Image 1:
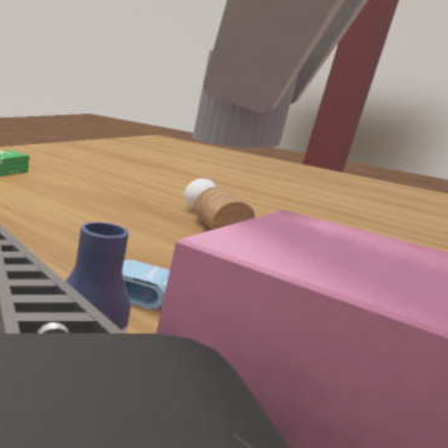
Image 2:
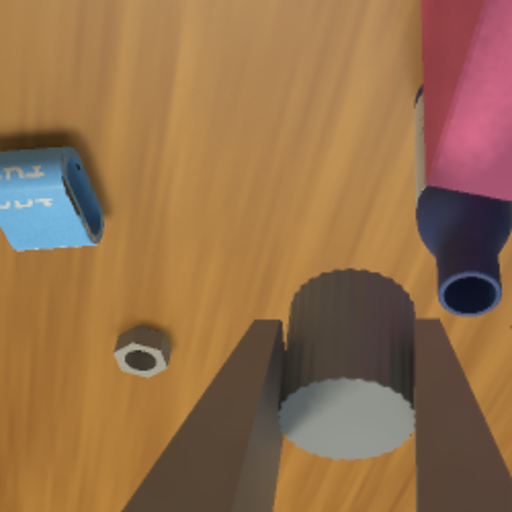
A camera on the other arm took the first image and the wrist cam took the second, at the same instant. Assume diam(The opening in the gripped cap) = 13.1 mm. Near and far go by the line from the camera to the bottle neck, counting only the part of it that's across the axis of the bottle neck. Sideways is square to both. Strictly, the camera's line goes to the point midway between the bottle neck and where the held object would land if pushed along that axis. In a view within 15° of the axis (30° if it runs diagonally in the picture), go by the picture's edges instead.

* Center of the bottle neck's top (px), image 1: [104, 229]
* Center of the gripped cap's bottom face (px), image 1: [234, 140]
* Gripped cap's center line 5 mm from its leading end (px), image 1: [239, 118]
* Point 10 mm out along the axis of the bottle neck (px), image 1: [111, 189]
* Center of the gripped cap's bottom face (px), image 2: [353, 312]
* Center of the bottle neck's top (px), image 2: [470, 295]
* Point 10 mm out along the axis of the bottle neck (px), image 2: [473, 337]
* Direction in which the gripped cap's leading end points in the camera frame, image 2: [-0.03, -0.72, 0.70]
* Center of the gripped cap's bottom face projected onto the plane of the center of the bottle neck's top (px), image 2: [358, 212]
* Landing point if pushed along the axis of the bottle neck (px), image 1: [212, 231]

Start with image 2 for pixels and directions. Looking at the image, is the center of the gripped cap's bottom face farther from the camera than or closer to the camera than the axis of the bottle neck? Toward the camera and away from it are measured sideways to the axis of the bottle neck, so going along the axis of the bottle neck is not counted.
Closer

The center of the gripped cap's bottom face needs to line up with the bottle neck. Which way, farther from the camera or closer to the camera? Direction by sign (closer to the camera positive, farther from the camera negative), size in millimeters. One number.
-19.5

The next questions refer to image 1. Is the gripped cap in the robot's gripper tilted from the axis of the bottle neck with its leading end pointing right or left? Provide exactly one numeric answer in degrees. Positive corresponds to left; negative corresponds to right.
-0.9
